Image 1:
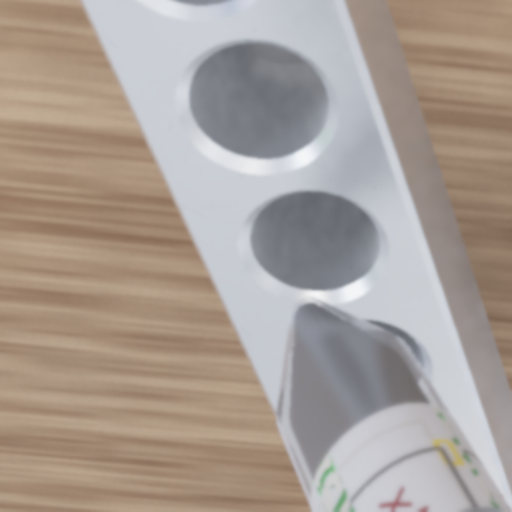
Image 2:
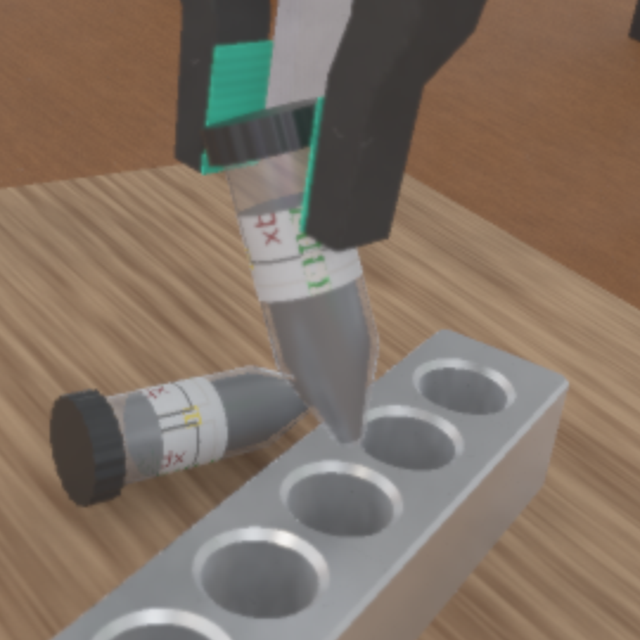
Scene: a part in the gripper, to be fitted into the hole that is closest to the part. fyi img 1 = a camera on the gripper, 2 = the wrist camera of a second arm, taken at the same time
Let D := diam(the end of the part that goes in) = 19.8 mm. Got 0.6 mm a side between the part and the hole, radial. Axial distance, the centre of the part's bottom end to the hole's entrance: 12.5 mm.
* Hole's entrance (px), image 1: [313, 249]
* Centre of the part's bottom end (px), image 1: [305, 310]
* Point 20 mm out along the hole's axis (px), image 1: [297, 349]
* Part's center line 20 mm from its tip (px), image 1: [354, 404]
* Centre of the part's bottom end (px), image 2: [351, 442]
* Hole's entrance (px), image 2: [341, 497]
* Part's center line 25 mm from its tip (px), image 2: [319, 318]
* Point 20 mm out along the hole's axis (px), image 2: [356, 410]
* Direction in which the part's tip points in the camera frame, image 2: [0.23, 0.96, 0.18]
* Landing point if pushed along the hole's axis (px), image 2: [342, 496]
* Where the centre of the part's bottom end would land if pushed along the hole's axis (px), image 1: [315, 251]
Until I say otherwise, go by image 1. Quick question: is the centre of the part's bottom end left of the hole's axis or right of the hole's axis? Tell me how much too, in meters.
0.0003 m right
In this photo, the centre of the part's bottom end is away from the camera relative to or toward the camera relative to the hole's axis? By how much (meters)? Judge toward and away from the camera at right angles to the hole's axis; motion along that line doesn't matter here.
0.0003 m away
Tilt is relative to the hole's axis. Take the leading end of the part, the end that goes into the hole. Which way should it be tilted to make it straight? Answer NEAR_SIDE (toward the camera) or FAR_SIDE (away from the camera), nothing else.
NEAR_SIDE
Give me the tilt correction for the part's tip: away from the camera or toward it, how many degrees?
Toward the camera, 11°
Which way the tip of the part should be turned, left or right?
It should be turned to the right.
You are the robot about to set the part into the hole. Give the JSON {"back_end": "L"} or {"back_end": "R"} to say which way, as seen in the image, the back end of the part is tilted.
{"back_end": "R"}
